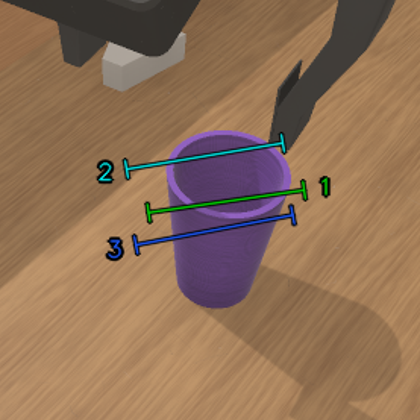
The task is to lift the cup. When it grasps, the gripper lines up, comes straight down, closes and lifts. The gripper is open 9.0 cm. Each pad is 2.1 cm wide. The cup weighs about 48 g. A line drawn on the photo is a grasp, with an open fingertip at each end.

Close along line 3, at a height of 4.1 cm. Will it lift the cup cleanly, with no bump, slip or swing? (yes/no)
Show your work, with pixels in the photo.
Open fingertips: [135, 244] and [292, 215]
Way in: clear.
The fingers overlap it by 4.5 cm from their tips.
Width at the pads: 5.8 cm
Once gripped, the pads press on it about 5° from head-on.
Weight: about 48 g
Center of mass: [220, 230], 0.2 cm horizontally from the middle of where it's gripped
The pads can hold that.
Answer: yes
